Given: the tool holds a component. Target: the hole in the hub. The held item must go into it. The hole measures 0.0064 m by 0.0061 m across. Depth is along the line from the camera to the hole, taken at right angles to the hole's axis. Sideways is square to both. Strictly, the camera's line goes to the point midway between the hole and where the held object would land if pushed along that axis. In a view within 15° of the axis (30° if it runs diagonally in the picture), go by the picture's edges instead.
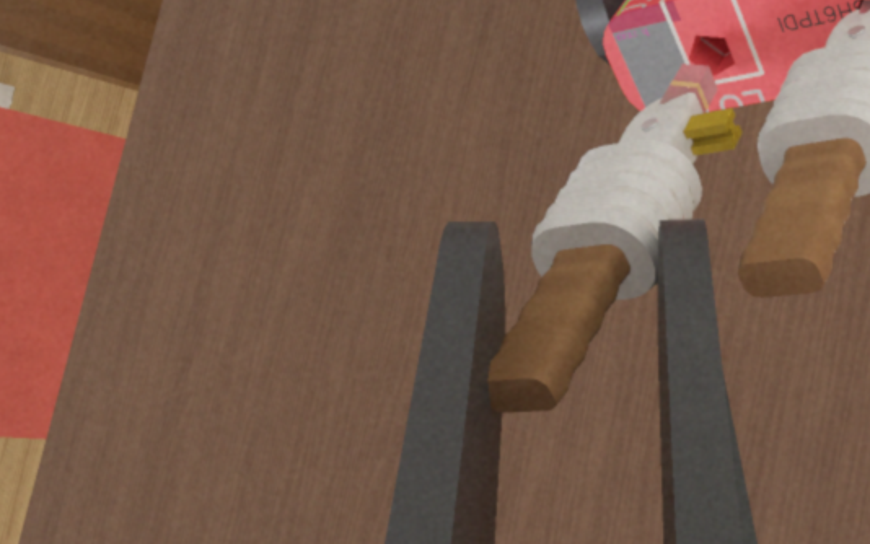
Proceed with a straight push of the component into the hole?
Yes. It's lined up and straight, so guide it straight in.
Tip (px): (697, 80)
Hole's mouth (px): (711, 54)
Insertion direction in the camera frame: [0.33, -0.57, 0.75]
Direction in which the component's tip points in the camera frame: [0.33, -0.57, 0.75]
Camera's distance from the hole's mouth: 15.0 cm
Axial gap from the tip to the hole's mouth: 6.5 mm
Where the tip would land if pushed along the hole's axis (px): (712, 54)
